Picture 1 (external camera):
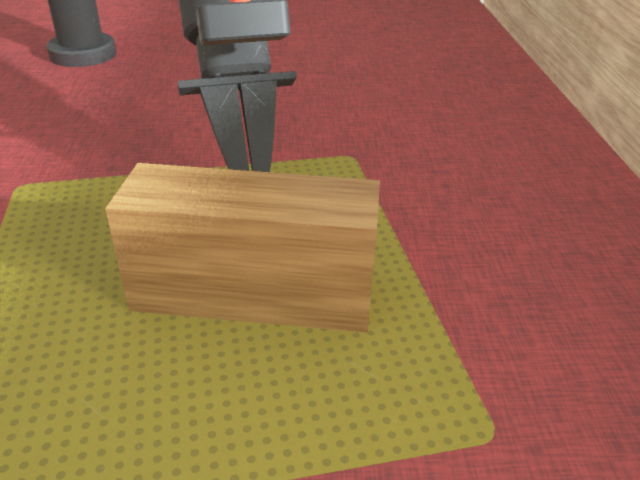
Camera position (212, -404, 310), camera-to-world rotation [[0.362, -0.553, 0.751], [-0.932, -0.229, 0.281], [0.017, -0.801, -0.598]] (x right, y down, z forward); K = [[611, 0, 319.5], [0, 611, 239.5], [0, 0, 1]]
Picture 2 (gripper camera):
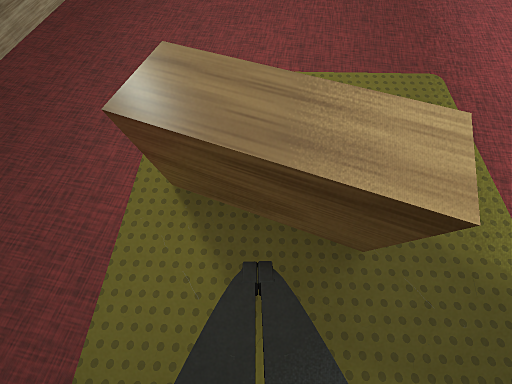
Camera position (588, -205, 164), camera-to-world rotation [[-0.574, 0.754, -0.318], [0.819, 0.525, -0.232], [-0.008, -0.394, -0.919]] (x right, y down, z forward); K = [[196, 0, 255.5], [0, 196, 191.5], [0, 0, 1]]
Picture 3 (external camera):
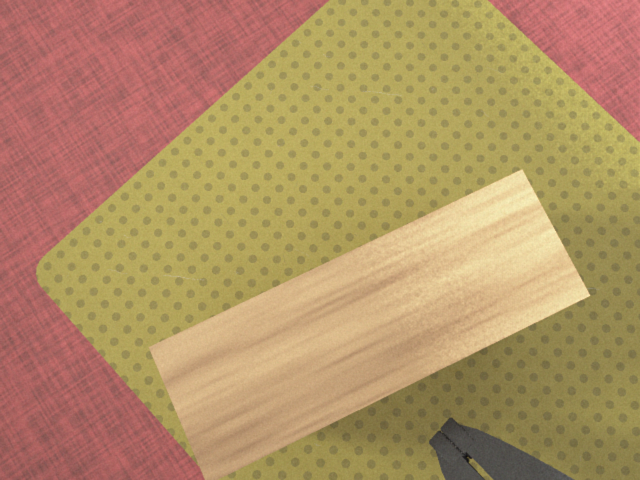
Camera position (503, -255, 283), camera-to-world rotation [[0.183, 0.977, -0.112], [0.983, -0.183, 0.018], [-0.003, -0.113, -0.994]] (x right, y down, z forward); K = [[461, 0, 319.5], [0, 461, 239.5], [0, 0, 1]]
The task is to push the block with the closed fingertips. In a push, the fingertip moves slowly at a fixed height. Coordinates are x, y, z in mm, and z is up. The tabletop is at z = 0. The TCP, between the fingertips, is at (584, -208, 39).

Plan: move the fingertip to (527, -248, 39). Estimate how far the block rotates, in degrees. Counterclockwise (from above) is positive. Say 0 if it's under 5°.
-10

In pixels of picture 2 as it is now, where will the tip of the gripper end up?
(256, 165)

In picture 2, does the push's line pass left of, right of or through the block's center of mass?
Left of it

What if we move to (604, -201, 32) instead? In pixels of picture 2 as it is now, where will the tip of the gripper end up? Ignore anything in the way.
(246, 304)

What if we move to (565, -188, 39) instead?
(302, 259)
